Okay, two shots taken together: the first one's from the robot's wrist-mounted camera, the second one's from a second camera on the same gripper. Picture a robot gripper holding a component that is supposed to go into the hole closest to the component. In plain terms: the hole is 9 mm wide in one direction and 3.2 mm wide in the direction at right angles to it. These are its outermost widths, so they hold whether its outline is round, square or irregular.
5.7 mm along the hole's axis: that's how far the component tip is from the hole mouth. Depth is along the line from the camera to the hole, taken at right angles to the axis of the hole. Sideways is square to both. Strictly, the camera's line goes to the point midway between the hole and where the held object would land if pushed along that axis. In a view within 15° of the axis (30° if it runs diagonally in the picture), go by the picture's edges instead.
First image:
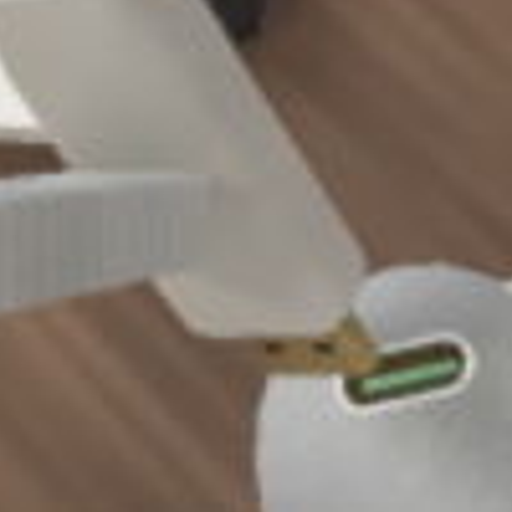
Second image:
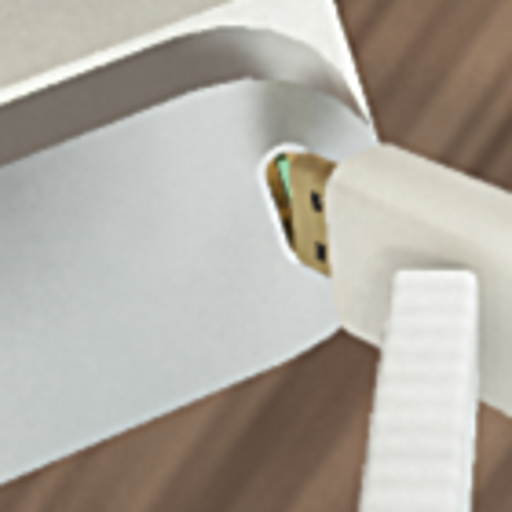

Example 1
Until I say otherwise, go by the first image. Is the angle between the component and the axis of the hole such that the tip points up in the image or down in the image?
down

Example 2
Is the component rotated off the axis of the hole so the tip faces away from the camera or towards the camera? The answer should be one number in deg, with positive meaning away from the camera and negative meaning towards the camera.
-15.2

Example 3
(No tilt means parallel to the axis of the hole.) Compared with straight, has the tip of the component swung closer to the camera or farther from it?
closer

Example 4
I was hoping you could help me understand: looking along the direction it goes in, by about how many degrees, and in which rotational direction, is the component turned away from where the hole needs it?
14.0° clockwise

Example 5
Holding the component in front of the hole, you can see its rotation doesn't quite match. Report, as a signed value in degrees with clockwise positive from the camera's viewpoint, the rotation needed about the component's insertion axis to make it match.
-14.0 degrees

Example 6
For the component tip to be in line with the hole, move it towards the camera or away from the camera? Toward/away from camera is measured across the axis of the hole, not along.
towards

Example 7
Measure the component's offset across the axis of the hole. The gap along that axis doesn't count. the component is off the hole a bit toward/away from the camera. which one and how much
away, 3 mm
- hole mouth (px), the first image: (403, 373)
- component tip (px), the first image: (326, 363)
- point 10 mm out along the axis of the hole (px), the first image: (341, 342)
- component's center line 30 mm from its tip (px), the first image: (100, 33)
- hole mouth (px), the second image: (298, 204)
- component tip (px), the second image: (304, 207)
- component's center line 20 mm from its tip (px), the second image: (492, 294)
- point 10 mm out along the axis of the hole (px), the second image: (326, 275)
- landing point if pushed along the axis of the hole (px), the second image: (288, 169)
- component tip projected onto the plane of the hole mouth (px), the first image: (362, 380)

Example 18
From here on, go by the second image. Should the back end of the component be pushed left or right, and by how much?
Left, 25.4°

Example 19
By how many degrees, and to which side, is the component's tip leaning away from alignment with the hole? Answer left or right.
25.4 degrees, left
